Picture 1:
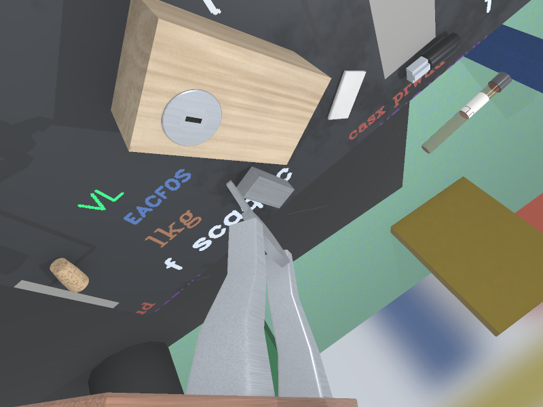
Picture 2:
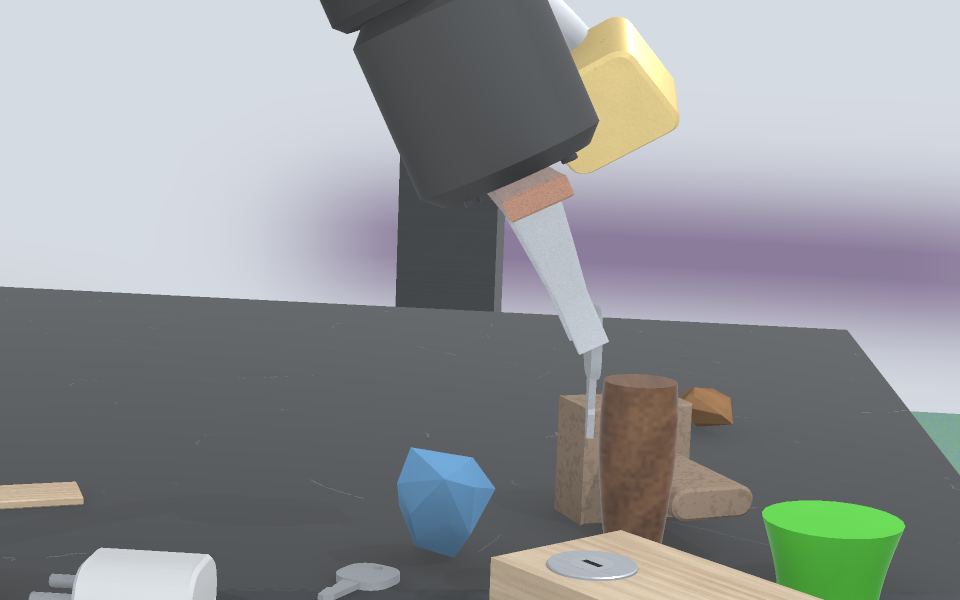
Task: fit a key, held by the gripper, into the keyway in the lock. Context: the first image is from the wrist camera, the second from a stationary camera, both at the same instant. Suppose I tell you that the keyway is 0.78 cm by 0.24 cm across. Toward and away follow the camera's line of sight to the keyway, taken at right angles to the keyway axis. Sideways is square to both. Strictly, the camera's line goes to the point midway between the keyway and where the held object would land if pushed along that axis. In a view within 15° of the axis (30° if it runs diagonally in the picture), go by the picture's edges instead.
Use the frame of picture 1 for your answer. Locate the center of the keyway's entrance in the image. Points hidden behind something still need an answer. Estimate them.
(193, 119)
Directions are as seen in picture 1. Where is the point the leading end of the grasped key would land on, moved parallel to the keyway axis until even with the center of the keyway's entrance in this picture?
(193, 130)
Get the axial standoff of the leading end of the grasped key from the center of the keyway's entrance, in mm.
40.1
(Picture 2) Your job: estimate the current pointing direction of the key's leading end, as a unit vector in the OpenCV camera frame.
[-0.02, 0.98, 0.19]
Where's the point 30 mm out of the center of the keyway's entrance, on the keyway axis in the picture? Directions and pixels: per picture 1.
(220, 157)
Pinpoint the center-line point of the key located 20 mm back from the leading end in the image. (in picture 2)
(591, 372)
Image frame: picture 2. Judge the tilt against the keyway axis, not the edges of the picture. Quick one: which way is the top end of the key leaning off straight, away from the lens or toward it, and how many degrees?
Toward the lens, 2.6°
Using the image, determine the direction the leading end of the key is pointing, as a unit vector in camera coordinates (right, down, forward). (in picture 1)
[-0.49, -0.67, 0.55]
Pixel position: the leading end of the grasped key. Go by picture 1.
(229, 183)
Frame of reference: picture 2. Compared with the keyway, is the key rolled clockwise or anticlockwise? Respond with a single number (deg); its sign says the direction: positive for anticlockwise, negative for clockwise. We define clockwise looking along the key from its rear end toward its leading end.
-36.9
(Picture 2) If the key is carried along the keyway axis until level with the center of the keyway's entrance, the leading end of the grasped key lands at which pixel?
(583, 567)
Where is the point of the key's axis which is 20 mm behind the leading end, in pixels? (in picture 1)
(253, 218)
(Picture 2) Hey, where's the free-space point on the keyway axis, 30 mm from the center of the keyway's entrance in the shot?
(597, 467)
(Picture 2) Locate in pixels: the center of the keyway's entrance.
(592, 563)
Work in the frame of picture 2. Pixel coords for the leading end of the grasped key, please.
(589, 437)
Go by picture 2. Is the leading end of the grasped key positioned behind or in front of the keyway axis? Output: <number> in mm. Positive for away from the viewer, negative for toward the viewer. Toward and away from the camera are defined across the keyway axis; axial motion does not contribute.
-4.7
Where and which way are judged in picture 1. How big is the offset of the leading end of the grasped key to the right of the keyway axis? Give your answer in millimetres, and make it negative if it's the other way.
-2.8
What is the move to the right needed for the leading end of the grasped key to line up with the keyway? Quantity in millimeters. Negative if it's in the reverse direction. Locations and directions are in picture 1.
2.8
